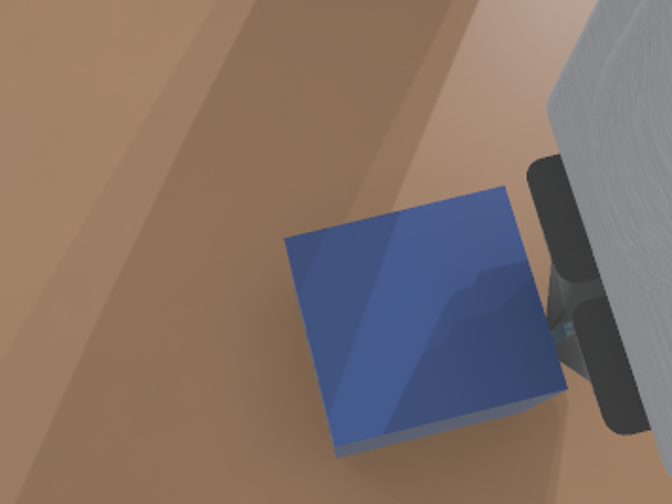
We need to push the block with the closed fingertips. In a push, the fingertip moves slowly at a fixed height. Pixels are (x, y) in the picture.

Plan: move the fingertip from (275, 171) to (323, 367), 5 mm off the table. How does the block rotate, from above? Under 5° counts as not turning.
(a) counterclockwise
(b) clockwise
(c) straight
a
